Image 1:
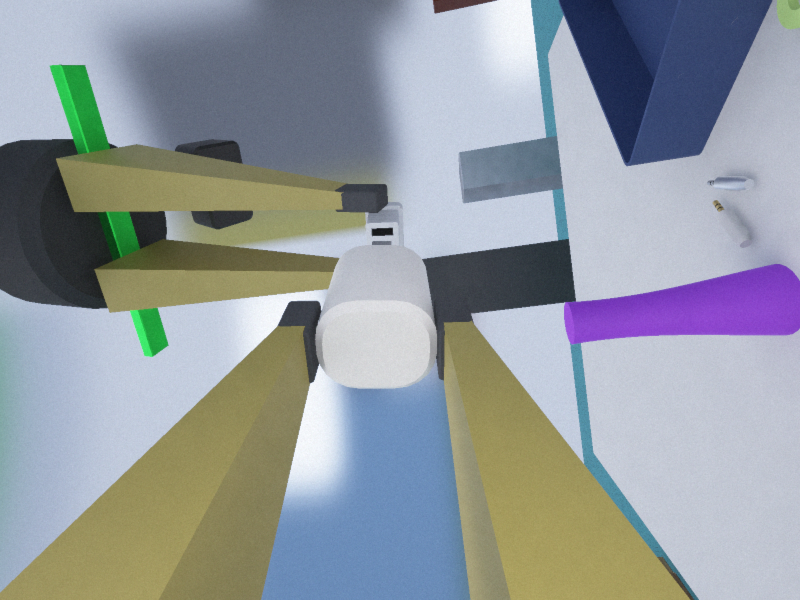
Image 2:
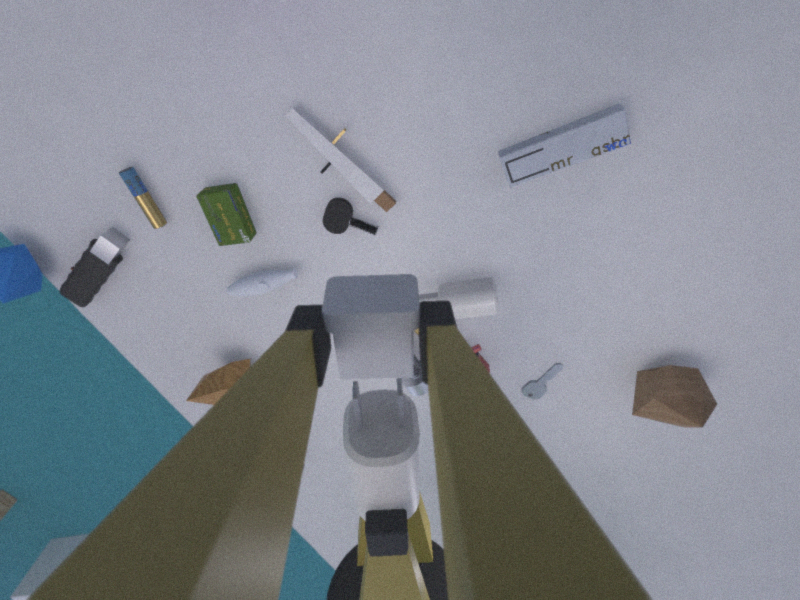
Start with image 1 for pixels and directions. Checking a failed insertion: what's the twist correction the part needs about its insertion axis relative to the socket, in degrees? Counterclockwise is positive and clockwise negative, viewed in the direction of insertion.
3°
